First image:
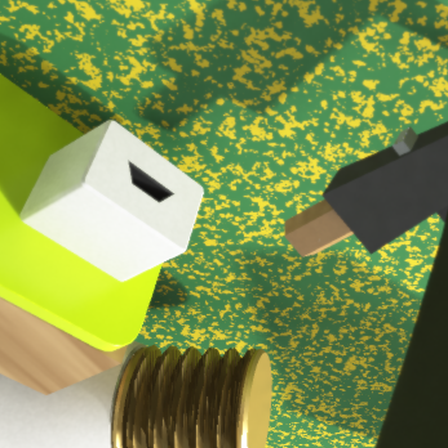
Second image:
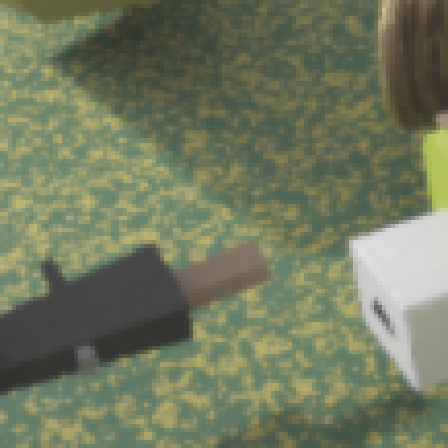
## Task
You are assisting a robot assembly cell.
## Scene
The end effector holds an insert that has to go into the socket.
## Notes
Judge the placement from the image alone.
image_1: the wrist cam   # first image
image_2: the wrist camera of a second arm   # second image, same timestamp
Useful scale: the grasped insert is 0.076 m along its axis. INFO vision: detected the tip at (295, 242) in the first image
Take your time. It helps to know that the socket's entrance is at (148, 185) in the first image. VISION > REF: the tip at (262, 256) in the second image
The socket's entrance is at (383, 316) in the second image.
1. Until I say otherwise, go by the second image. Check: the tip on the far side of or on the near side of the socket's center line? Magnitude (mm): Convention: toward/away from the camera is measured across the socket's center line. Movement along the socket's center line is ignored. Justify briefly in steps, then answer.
The second image: tip at (262, 256), socket at (383, 316)
The first image: tip at (295, 242), socket at (148, 185)
Let g be the gap along the axis, d the offset away from the second image's camera, and s the offset downward in the second image
s ≈ -13.9 mm
In the second image it looks 13.8 mm out along the axis: 0.97 g + 0.23 d + 0.01 s = 13.8
In the first image it looks 15.7 mm out along the axis: 0.73 g + 0.63 d + 0.28 s = 15.7
Solving: g = 9.6 mm, d = 19.9 mm
Answer: 19.9 mm to the far side
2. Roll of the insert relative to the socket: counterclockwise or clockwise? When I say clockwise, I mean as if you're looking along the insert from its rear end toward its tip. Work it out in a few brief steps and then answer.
Across its tip, its midline runs from (250, 238) to (273, 274)
Matched to the socket, that would run from (251, 244) to (272, 267)
So it's rolled about 20° clockwise
Answer: clockwise
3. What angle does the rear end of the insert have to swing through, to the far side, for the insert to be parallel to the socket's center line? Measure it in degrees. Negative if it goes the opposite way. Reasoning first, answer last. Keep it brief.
If it were straight, the insert would be seen about 79° from end-on
It's seen about 76° from end-on
Its rear end leans 79 - 76 = 3° to the near side, so its tip points to the far side
Answer: +3
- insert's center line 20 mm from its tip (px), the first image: (381, 196)
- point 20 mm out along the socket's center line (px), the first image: (238, 136)
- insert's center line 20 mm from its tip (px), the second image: (135, 304)
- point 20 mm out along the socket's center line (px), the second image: (248, 364)
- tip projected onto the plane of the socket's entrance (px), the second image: (321, 235)
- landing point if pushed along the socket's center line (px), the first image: (255, 260)
